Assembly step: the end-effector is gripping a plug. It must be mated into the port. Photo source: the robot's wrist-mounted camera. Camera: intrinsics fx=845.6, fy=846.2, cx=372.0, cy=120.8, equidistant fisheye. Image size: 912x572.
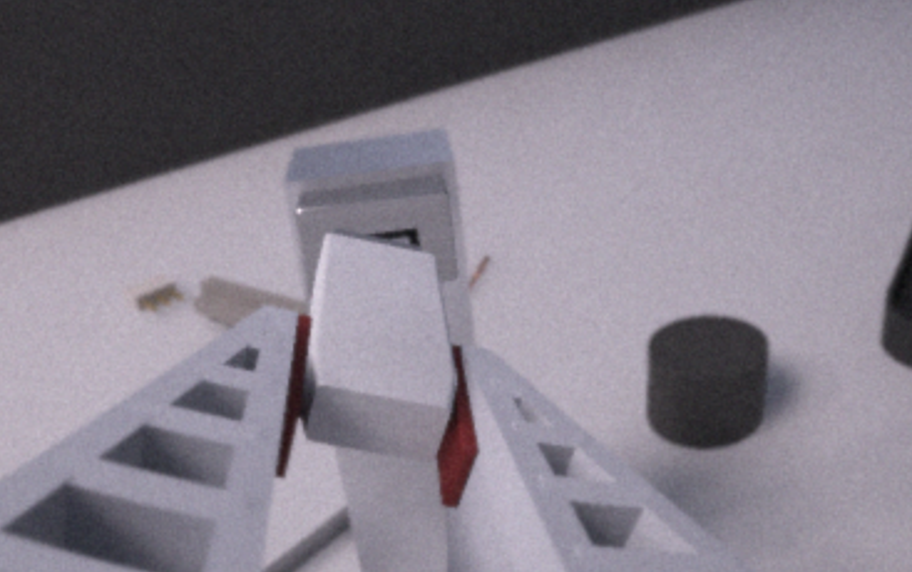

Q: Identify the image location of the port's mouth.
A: (377, 246)

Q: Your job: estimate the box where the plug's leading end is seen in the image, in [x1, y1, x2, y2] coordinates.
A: [326, 227, 423, 272]

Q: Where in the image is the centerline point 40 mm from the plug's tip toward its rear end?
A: (376, 389)

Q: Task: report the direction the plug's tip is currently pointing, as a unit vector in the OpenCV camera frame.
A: [0.00, -0.25, 0.97]

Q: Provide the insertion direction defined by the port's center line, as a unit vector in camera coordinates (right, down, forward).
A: [0.00, -0.25, 0.97]

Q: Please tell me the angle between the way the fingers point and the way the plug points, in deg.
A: 0°

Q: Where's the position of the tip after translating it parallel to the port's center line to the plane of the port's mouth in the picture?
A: (374, 207)

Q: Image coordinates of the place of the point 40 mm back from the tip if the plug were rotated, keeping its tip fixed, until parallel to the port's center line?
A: (376, 389)

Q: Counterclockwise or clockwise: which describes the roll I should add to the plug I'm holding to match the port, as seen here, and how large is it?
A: Counterclockwise, 21°.

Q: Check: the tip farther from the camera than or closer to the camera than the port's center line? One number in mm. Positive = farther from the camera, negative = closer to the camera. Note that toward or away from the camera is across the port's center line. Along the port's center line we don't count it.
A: -7.5

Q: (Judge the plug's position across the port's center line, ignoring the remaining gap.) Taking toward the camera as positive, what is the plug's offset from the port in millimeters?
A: 7.5 mm
